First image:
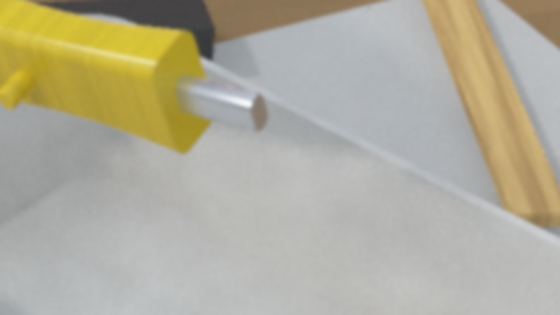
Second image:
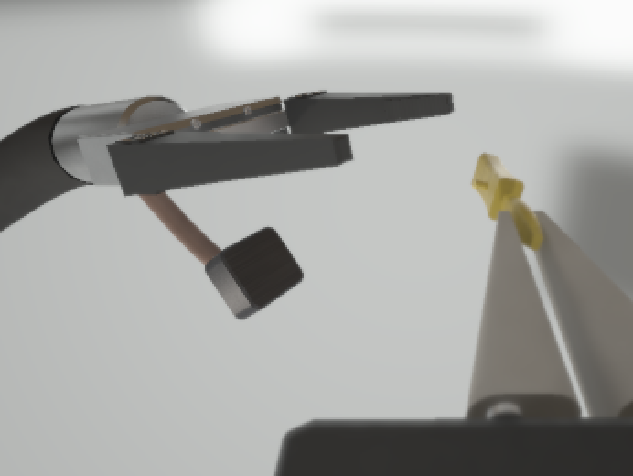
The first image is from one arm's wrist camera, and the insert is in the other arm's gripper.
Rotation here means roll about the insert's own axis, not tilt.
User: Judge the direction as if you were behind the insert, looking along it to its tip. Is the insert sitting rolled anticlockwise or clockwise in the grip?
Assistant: clockwise
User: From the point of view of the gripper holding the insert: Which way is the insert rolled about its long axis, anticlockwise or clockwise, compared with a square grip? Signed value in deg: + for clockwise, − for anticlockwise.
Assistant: 14
